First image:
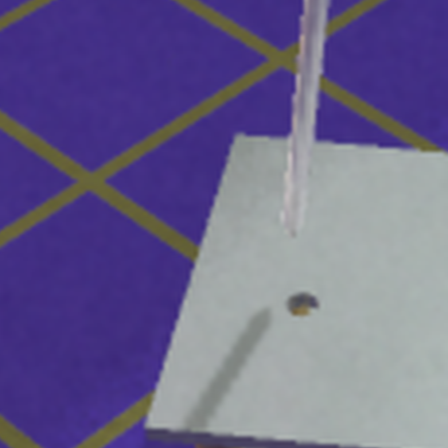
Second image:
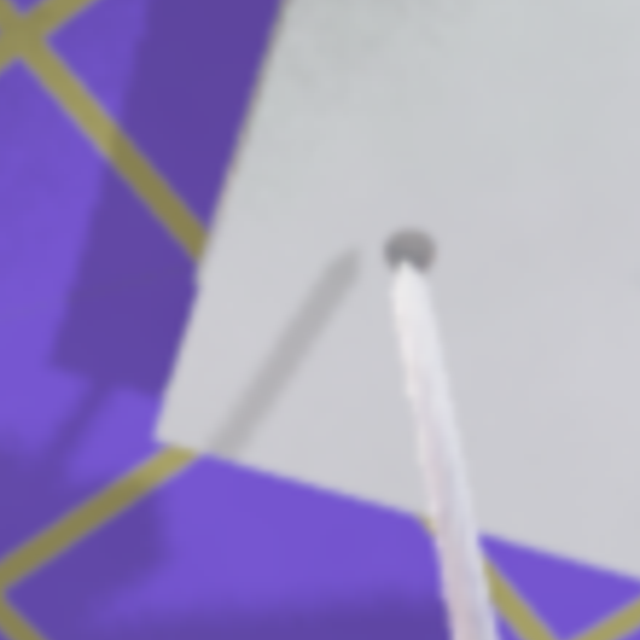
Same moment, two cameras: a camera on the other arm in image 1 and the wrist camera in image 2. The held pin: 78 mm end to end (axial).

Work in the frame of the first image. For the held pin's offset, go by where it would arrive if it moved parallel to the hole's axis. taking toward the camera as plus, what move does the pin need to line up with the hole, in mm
+2.5 mm
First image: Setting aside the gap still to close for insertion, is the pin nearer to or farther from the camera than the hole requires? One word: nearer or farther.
farther
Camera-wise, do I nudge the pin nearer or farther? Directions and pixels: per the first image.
nearer
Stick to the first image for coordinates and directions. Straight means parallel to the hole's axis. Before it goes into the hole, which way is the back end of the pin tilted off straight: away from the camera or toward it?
The back end is tilted 12° toward the camera.
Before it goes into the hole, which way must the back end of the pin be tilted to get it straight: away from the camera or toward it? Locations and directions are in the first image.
The back end must be tilted 12° away from the camera.
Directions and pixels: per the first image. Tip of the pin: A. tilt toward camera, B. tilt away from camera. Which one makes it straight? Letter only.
A
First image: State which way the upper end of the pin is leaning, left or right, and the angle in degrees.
Right, 8 degrees
